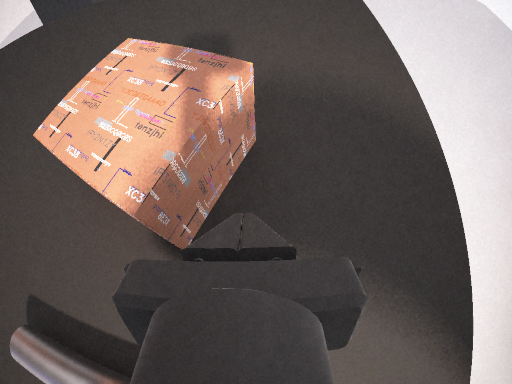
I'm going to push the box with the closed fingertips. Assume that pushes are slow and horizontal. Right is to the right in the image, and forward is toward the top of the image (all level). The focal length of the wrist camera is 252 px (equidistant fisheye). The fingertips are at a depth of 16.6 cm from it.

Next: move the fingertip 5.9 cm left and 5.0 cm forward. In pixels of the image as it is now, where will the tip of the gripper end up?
[170, 158]

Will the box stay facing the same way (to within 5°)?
Yes

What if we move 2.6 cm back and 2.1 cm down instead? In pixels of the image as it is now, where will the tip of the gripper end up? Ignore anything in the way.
[245, 264]

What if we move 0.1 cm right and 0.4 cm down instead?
[246, 222]
